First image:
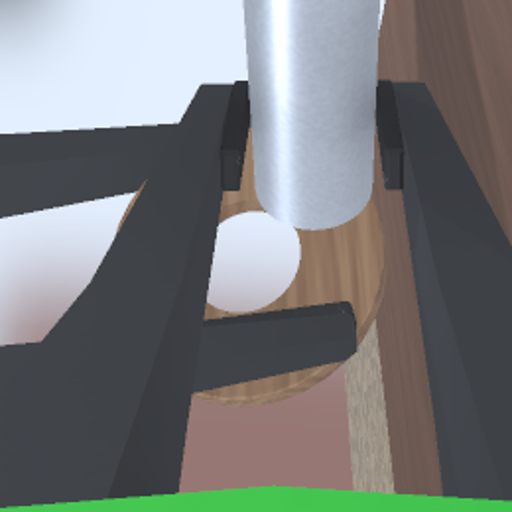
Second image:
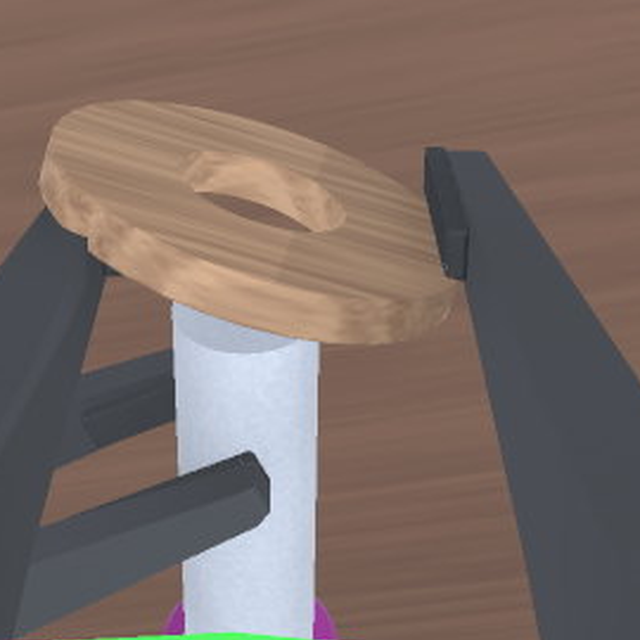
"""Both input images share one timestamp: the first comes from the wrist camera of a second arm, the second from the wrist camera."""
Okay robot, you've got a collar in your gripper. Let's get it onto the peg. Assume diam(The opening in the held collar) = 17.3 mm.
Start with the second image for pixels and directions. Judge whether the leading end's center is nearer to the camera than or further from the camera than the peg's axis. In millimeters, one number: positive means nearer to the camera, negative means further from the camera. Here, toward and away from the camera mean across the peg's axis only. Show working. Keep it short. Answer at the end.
The second image: leading end at (247, 231), peg at (245, 307)
The first image: leading end at (243, 255), peg at (313, 183)
Let g be the gap along the axis, d the offset away from the second image's camera, and s the offset to the right in the second image
s ≈ 0.3 mm
In the second image it looks 7.4 mm out along the axis: 0.81 g + 0.59 d = 7.4
In the first image it looks -10.6 mm across the axis (right is positive): 1.0 d + 0.02 s = -10.6
Solving: g = 16.9 mm, d = -10.6 mm
Answer: 10.6
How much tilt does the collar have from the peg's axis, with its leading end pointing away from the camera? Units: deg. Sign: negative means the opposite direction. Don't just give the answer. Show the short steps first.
If it were straight, the collar would be seen about 57° from end-on
It's seen about 68° from end-on
Its rear end leans 68 - 57 = 11° further from the camera, so its leading end points nearer to the camera
Answer: -11
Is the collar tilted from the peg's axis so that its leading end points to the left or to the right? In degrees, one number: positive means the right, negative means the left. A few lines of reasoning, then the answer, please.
Leading end at (247, 231)
10 mm back along its center line: (278, 140)
If it were straight, that would be at (246, 143)
The difference has a component of 32.2 px to the right
At about 10.46 px/mm, that's 32.2 / 10.46 = 3.1 mm
Its rear end leans asin(3.1 / 10) = 18° that way, so its leading end points to the left
Answer: -18
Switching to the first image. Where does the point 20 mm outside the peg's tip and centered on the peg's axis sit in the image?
(315, 269)
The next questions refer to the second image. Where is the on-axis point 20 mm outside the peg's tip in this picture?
(244, 150)
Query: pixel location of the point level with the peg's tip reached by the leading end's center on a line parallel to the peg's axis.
(248, 368)
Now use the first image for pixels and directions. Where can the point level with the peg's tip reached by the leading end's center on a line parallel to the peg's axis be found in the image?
(237, 181)
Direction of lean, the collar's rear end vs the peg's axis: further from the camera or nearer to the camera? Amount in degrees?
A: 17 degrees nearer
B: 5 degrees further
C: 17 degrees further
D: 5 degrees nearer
C
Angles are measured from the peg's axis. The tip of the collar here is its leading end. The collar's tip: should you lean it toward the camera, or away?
away
